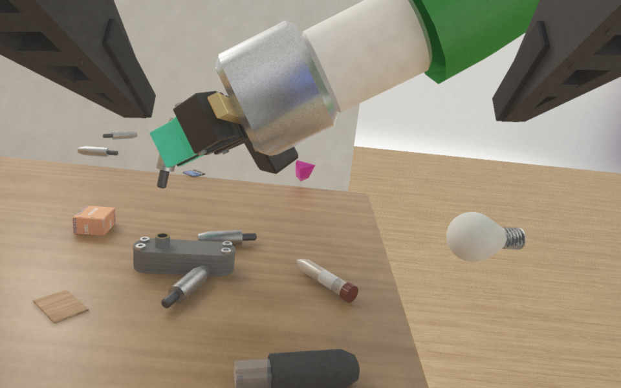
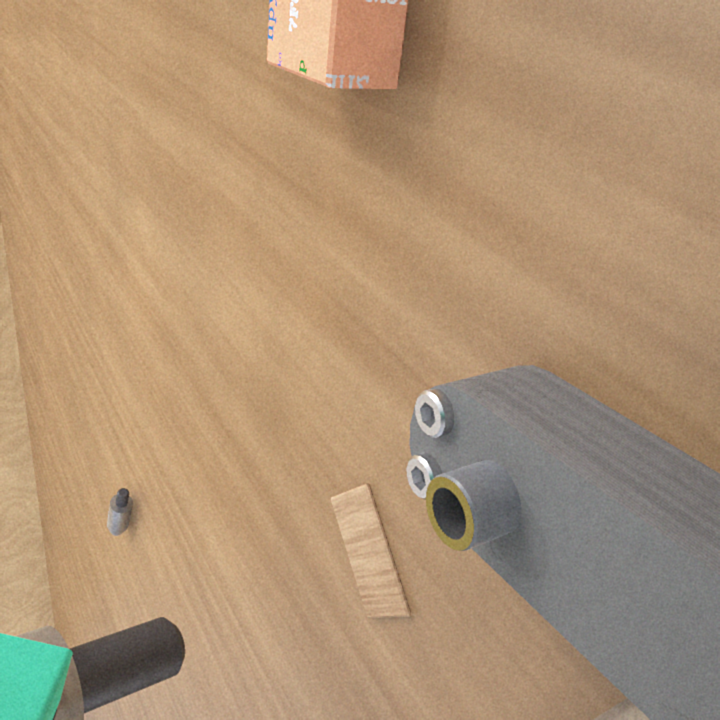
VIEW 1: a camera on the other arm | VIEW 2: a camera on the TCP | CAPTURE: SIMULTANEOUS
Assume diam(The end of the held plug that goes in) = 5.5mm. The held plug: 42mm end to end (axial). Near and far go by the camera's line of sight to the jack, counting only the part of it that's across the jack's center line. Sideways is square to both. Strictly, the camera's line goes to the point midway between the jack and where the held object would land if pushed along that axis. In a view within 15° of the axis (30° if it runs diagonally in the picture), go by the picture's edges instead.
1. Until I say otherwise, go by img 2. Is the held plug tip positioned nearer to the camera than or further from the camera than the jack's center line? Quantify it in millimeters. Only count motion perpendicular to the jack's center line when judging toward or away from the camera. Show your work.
Img 2: leading end at [174, 643], jack at [448, 513]
Img 1: leading end at [161, 187], jack at [162, 235]
Let g be the gap along the axis, d the offset away from img 2's camera, and s the offset downward in img 2
s ≈ 2.6 mm
In img 2 it looks 28.8 mm out along the axis: 0.83 g + 0.55 d - 0.01 s = 28.8
In img 1 it looks 28.2 mm out along the axis: 0.91 g - 0.25 d - 0.33 s = 28.2
Solving: g = 32.8 mm, d = 3.0 mm
=> Further, 3.0 mm
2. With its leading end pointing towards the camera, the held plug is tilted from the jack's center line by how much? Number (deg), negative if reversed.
-15
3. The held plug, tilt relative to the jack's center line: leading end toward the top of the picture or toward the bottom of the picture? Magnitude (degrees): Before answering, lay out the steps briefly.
Leading end at [174, 643]
10 mm back along its center line: [70, 683]
If it were straight, that would be at [64, 685]
The difference has a component of 1.0 px toward the top of the picture
At about 12.05 px/mm, that's 1.0 / 12.05 = 0.1 mm
Its rear end leans asin(0.1 / 10) = 1° that way, so its leading end points toward the bottom of the picture
=> Down, 1°
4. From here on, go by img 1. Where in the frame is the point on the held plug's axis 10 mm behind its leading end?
[164, 171]
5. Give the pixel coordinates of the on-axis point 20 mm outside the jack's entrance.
[162, 205]
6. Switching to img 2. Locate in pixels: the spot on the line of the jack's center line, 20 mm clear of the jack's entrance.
[294, 569]
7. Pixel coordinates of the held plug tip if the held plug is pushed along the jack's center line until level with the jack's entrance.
[444, 539]
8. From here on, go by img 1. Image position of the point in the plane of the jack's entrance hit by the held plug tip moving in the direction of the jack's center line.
[161, 238]
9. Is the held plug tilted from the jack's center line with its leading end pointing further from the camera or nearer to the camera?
Nearer
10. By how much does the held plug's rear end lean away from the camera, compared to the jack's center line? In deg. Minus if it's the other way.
9
